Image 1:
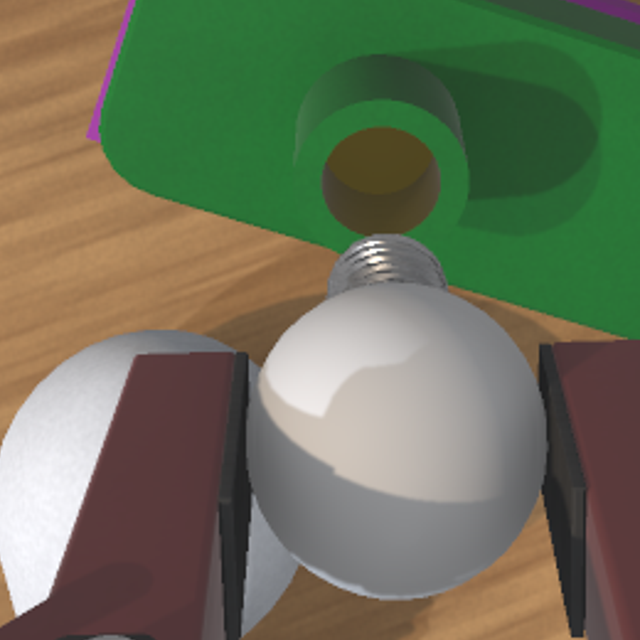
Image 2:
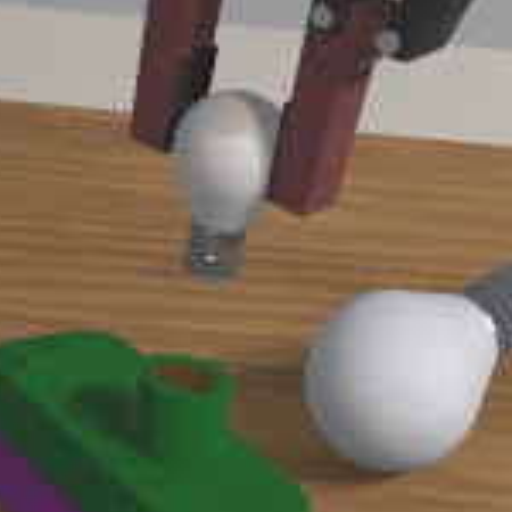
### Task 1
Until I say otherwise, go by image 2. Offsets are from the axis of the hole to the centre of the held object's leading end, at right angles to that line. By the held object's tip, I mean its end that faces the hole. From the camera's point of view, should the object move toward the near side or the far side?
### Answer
Toward the near side.
